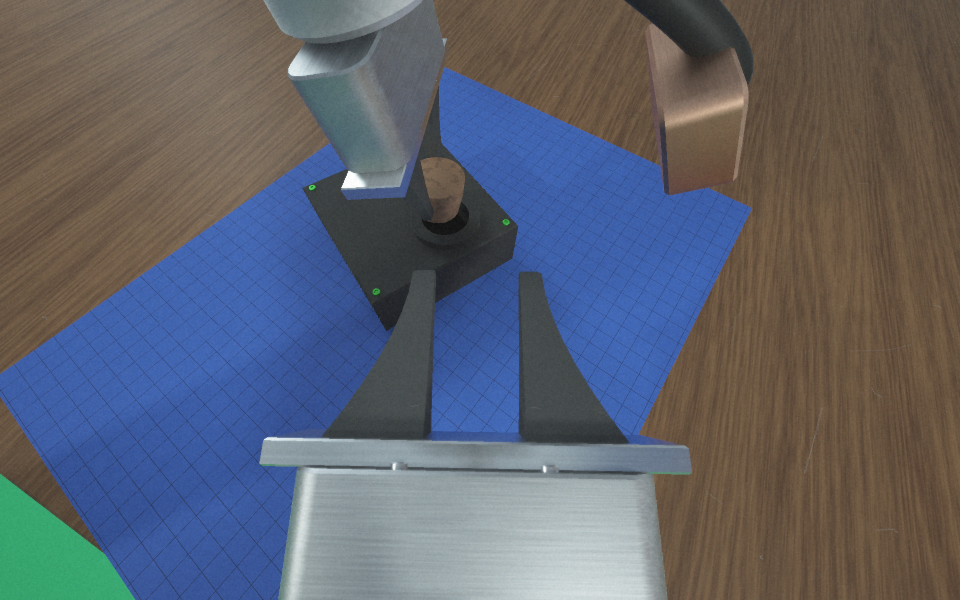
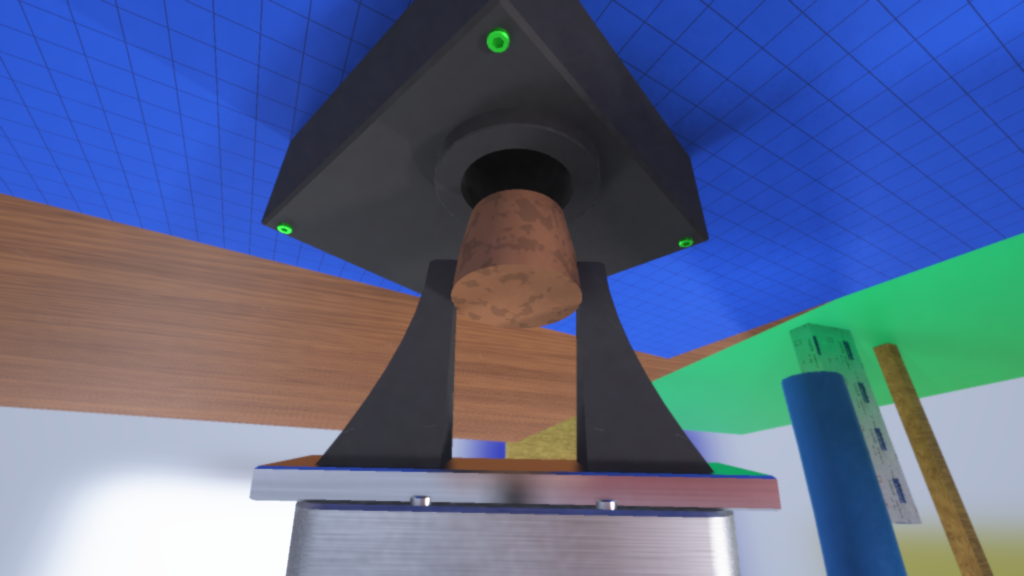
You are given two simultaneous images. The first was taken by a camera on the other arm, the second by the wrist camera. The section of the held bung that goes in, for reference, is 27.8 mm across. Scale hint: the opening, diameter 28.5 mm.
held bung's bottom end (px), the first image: [438, 206]
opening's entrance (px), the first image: [445, 215]
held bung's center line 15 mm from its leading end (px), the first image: [437, 187]
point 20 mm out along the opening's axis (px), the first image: [442, 191]
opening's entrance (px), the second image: [517, 190]
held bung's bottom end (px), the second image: [517, 222]
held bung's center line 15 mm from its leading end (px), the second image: [516, 272]
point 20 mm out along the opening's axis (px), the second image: [515, 257]
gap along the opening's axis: 7.3 mm
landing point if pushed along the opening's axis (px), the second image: [517, 199]
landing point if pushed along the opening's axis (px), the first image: [439, 215]

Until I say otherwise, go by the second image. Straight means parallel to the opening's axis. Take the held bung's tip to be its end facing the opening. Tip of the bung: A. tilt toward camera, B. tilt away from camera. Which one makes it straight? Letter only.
A

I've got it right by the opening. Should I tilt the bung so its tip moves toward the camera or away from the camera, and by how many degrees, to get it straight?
Tip toward the camera, 3°

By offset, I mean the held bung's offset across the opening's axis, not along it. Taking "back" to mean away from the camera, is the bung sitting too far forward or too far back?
too far back

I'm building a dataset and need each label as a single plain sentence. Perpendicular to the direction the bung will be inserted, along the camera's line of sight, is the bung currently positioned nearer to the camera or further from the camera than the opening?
It is positioned further from the camera.
